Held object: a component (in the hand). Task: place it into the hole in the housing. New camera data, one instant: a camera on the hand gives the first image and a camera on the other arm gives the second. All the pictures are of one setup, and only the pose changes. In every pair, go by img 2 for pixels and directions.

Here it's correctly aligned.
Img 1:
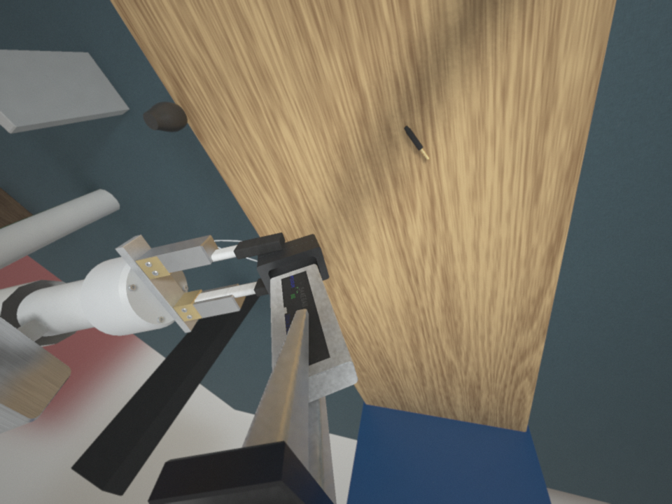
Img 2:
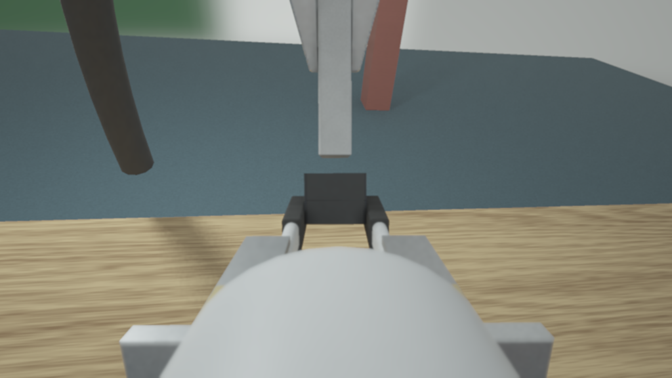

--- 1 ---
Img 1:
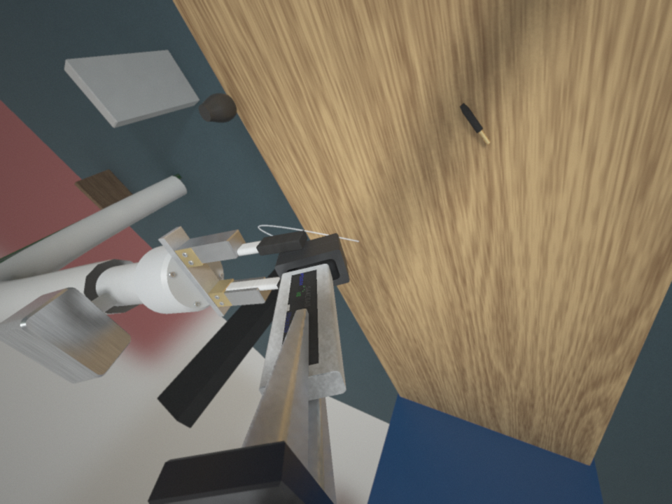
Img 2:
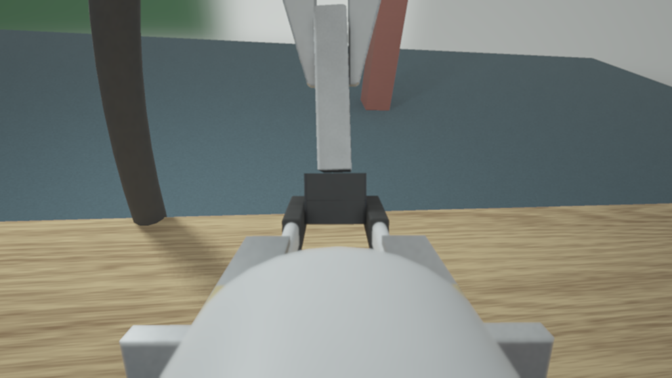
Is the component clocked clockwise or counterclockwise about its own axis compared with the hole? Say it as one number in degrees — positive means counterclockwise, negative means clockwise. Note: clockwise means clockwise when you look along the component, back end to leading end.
-3
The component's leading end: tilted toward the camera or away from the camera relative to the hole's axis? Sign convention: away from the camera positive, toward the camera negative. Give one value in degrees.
-2
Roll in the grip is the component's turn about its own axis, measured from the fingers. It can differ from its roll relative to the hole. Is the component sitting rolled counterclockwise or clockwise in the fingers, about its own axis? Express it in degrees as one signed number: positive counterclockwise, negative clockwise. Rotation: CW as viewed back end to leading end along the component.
0
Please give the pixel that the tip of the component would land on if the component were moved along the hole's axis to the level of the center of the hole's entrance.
[335, 173]

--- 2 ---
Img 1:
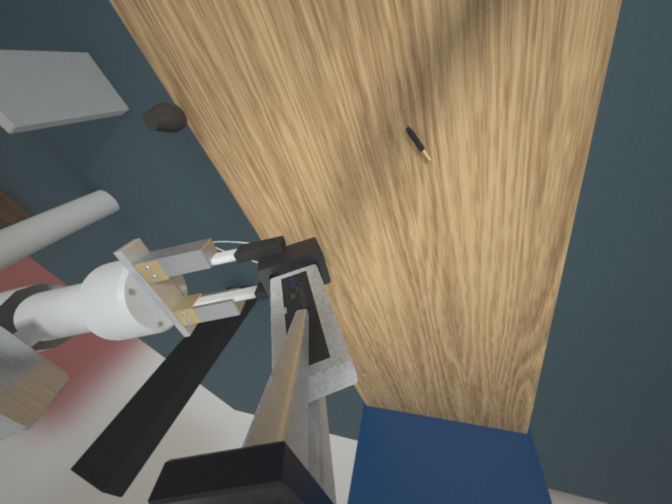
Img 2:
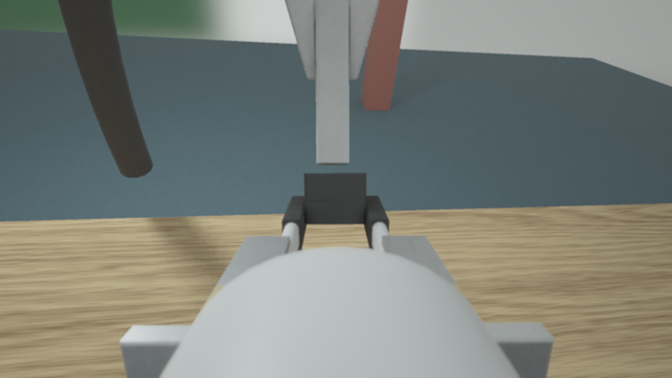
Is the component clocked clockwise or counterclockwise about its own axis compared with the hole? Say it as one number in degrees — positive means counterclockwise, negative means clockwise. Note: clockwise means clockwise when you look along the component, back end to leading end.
0
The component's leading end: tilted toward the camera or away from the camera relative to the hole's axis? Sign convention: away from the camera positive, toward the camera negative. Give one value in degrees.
0
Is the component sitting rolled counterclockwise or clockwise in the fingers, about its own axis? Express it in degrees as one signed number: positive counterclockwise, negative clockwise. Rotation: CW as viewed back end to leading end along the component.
0
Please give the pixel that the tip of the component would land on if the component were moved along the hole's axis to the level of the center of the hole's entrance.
[333, 173]
